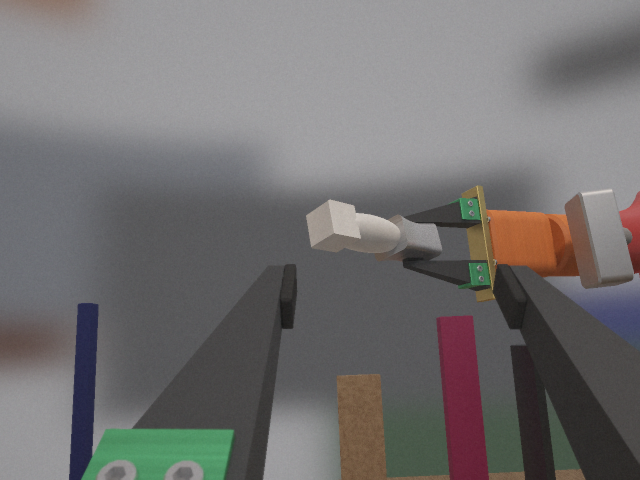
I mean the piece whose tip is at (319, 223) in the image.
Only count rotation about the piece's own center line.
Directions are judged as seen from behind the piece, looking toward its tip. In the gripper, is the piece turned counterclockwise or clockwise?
Clockwise
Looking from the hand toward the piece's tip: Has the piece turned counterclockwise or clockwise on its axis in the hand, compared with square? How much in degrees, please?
Clockwise, 10 degrees
